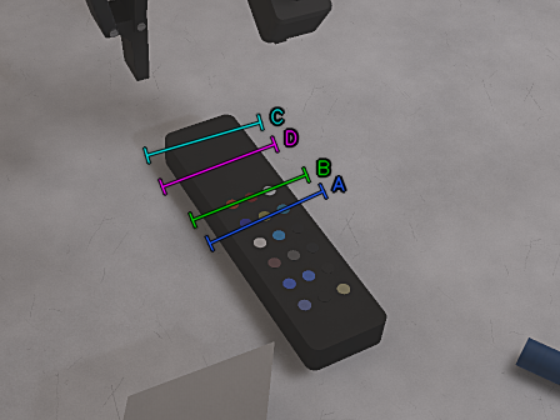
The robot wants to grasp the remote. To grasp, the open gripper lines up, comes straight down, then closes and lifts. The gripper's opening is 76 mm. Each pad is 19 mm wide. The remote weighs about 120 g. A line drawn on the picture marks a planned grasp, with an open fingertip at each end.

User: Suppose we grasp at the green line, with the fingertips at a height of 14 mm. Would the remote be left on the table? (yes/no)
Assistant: no
